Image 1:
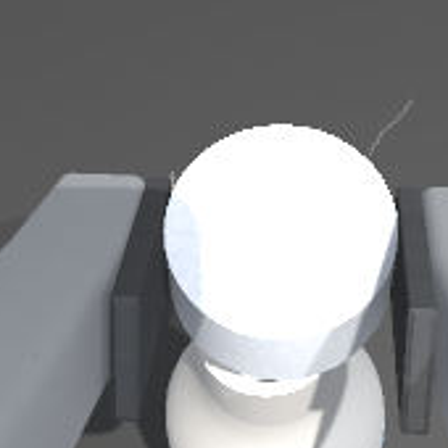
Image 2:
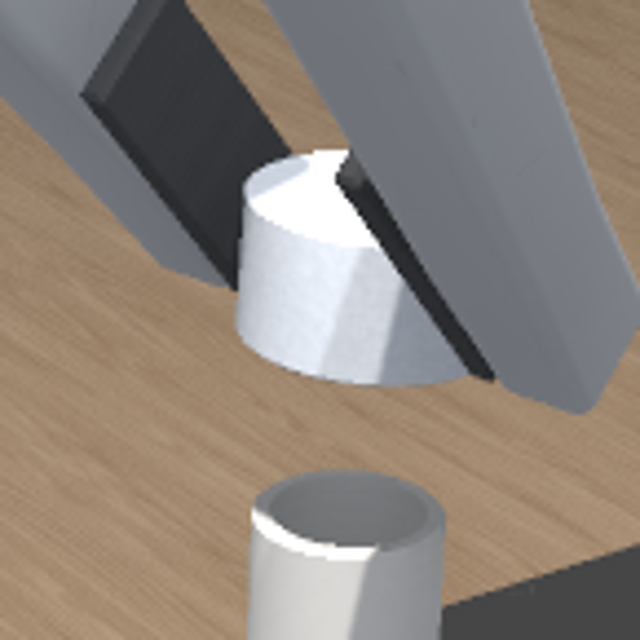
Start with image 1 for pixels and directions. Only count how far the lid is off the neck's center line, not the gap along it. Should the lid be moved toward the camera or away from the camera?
away from the camera

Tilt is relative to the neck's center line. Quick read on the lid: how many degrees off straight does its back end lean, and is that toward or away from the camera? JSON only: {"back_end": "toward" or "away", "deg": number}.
{"back_end": "away", "deg": 2}

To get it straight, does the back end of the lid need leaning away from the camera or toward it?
Toward the camera

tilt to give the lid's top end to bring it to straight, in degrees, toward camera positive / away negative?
+2°

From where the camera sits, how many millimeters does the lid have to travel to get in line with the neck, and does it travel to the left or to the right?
1.7 mm, to the left

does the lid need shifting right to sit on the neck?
no
